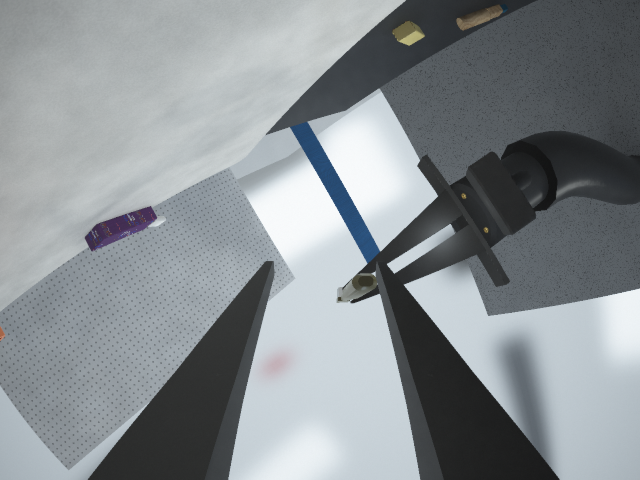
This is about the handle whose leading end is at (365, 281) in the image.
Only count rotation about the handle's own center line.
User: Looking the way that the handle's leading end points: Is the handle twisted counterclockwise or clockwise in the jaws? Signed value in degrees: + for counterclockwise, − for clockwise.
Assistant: 29
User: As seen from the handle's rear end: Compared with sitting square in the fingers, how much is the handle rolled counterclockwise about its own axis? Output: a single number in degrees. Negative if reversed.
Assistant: 29
